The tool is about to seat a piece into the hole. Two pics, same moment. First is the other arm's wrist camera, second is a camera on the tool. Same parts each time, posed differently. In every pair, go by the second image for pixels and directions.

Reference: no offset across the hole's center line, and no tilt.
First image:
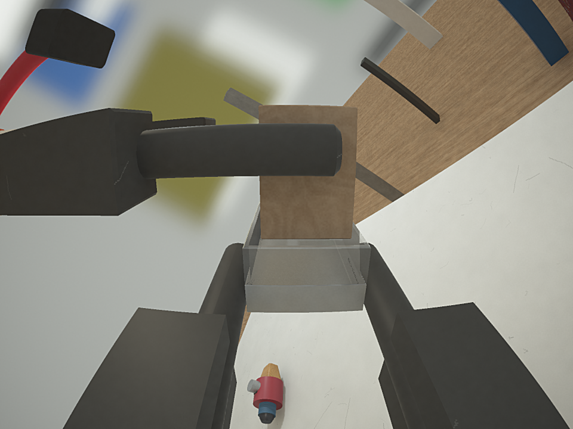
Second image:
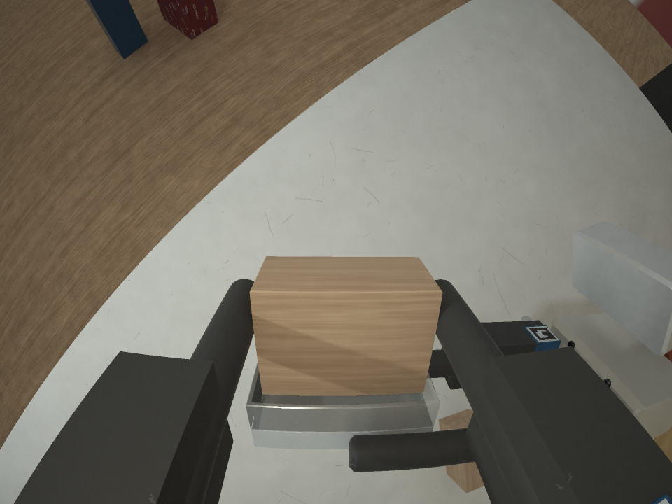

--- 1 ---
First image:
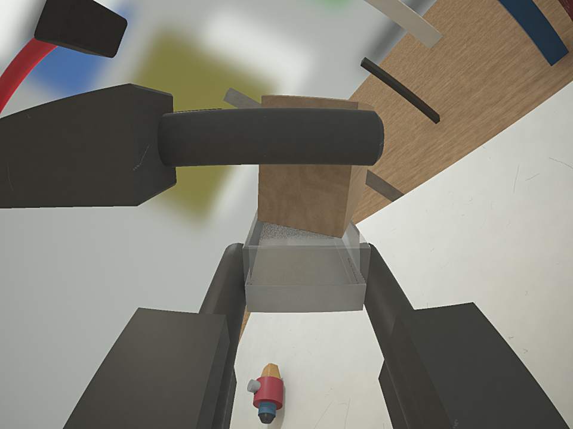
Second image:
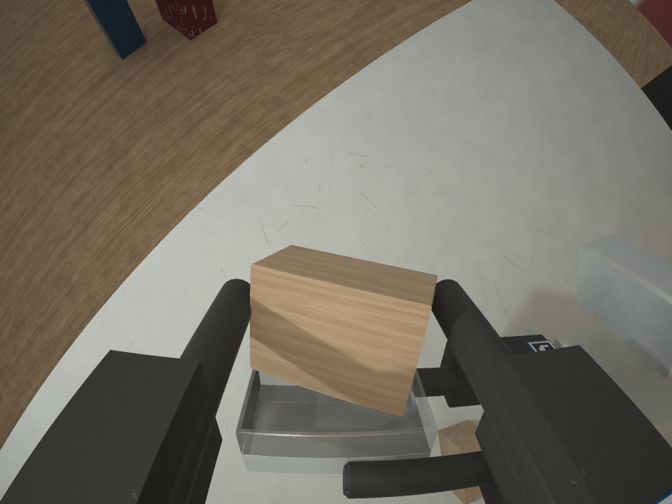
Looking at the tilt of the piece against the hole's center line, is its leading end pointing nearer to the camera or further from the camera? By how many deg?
3.5° nearer
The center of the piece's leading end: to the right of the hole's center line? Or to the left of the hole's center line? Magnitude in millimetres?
0.4 mm left
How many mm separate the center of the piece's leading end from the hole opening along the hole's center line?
4.9 mm

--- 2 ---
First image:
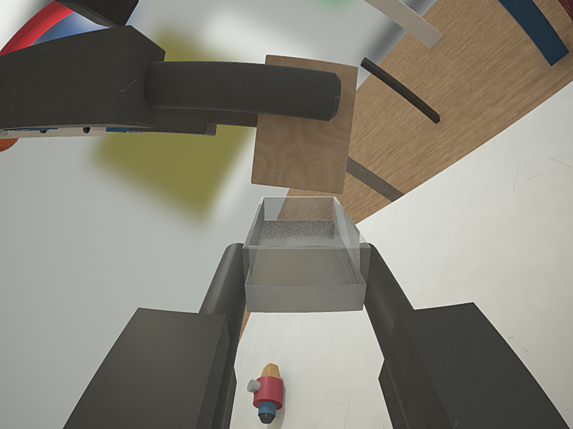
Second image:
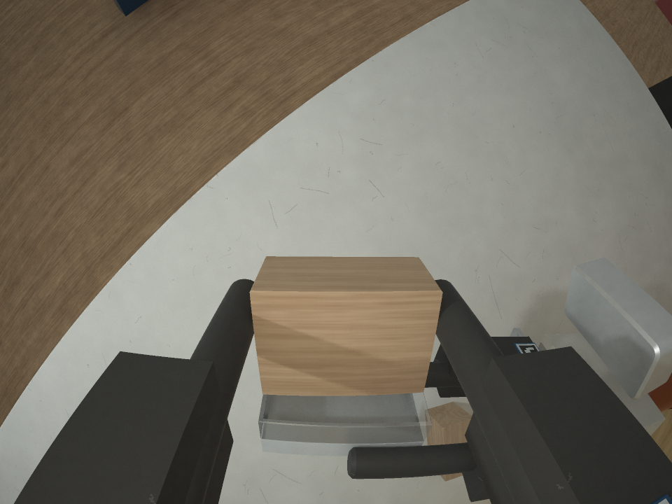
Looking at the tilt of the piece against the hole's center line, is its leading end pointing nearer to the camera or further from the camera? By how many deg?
6.1° nearer
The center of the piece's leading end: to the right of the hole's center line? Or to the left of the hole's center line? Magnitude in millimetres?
2.3 mm left
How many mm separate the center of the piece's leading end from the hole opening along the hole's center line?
14.3 mm

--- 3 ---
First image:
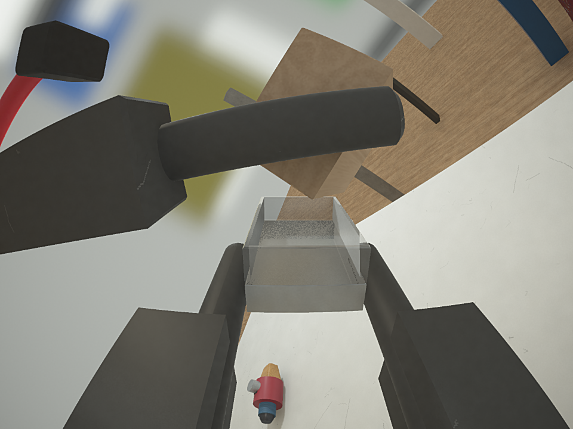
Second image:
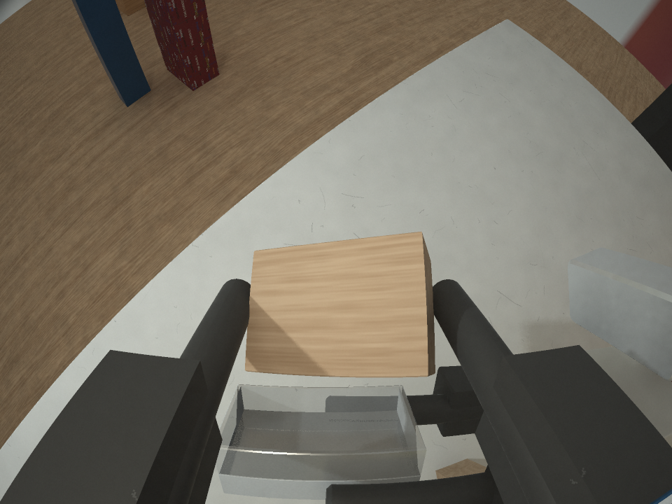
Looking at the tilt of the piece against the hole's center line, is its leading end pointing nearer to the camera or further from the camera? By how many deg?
30.1° nearer
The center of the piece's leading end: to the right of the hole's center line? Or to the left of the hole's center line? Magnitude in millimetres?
8.0 mm right
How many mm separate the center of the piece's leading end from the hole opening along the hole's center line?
18.0 mm

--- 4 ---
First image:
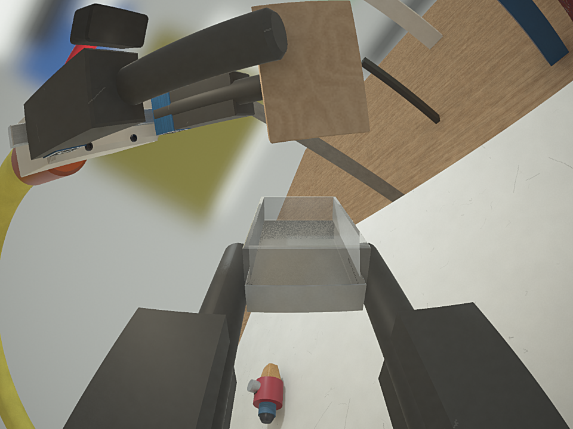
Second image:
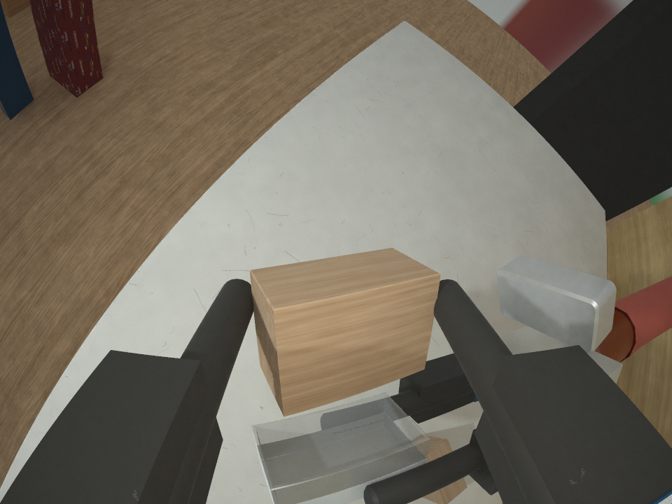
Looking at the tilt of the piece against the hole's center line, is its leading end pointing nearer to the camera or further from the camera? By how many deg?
7.2° further
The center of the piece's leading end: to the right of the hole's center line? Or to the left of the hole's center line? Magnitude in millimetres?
2.8 mm right
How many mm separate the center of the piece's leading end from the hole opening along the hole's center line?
31.8 mm

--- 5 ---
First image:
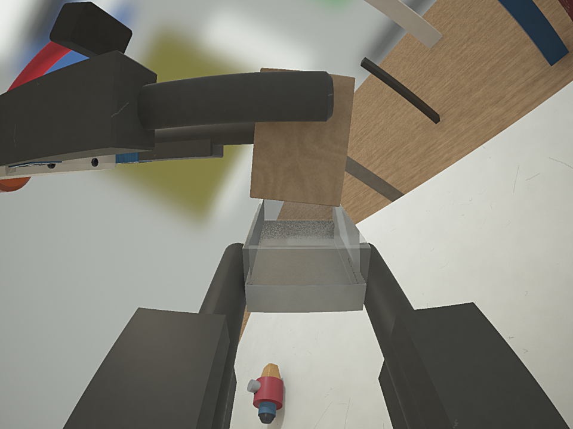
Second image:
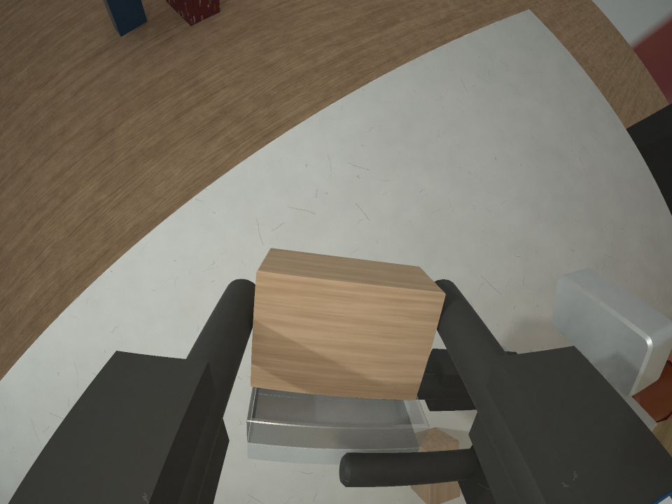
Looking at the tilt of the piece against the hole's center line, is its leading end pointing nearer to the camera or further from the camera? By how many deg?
5.3° nearer
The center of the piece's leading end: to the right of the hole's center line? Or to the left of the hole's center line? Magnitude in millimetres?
3.1 mm left
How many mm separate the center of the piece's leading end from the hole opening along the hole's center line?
11.5 mm
